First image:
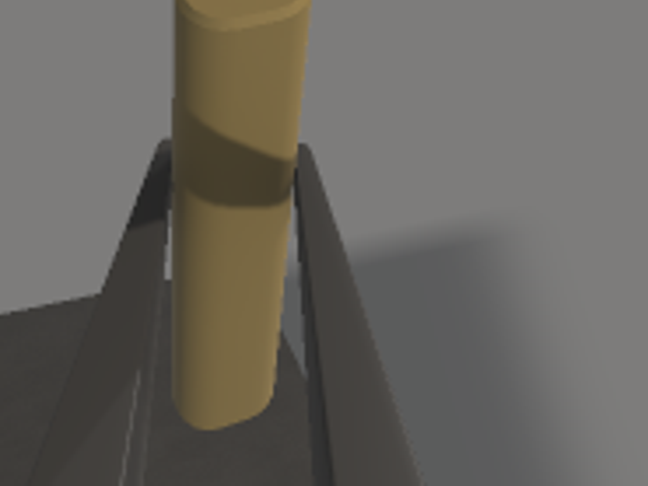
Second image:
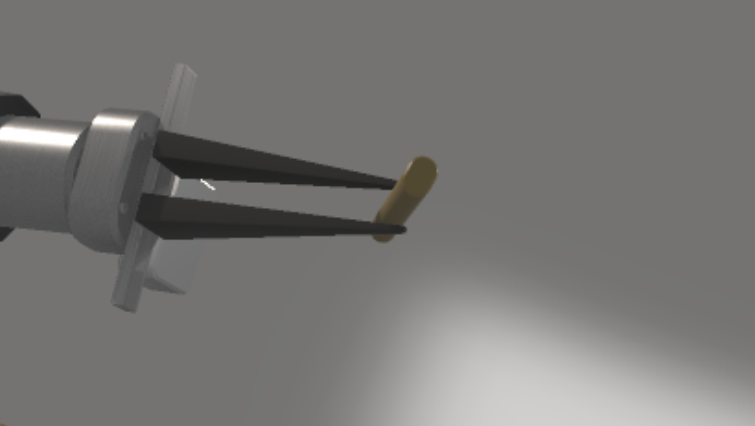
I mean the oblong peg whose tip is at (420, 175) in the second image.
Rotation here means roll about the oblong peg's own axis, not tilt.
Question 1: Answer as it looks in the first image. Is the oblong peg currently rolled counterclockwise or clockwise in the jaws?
Counterclockwise
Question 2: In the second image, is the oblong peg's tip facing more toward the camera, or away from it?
Toward
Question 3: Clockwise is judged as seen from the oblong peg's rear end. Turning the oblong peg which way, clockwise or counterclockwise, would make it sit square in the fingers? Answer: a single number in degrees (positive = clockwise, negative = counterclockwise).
18.3
